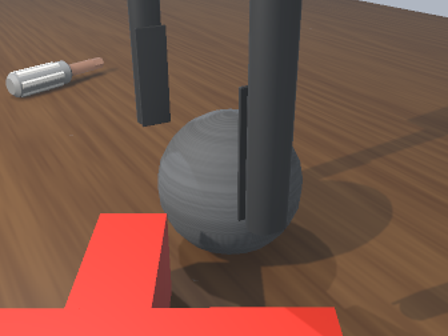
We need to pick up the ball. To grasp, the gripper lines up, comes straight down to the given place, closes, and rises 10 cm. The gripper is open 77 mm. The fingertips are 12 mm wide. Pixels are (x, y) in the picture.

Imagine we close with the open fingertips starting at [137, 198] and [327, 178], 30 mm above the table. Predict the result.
It's held firmly, and lifts cleanly.
